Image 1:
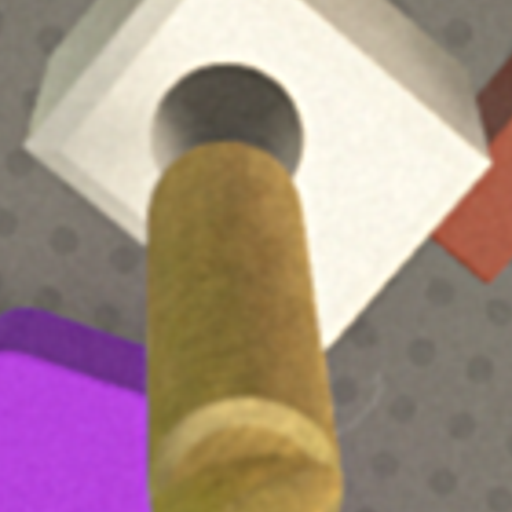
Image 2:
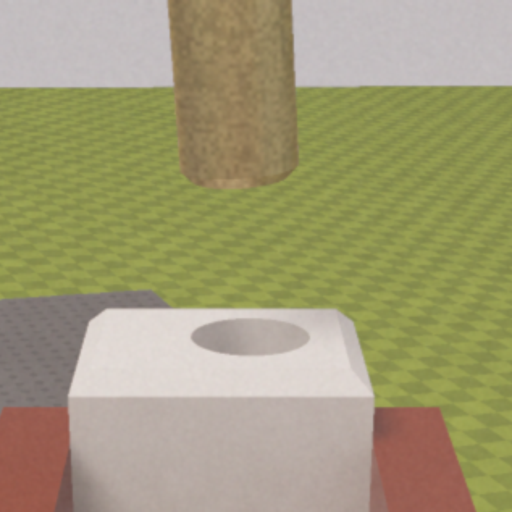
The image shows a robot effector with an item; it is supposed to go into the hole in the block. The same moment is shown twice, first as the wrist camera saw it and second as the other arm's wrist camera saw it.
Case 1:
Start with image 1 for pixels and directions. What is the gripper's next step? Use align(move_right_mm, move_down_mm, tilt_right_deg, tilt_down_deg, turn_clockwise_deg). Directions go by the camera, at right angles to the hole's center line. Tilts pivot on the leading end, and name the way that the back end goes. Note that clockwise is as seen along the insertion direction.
align(0.0, -1.8, -2, -3, 0)
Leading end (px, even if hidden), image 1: [225, 214]
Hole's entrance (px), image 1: [227, 139]
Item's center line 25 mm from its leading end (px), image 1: [232, 322]
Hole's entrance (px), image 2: [250, 336]
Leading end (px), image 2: [240, 178]
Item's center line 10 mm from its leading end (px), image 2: [234, 84]
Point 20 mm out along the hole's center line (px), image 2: [251, 159]
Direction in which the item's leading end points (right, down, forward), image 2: [0.06, 0.93, 0.37]
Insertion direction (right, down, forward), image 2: [0.00, 0.92, 0.39]
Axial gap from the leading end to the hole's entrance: 17.6 mm
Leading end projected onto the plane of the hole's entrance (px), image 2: [239, 332]
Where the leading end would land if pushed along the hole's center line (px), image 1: [228, 159]
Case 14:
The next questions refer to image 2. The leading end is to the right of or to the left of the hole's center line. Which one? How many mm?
1.2 mm left
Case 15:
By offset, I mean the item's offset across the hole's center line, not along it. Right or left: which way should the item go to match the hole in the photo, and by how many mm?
Right, 1.2 mm
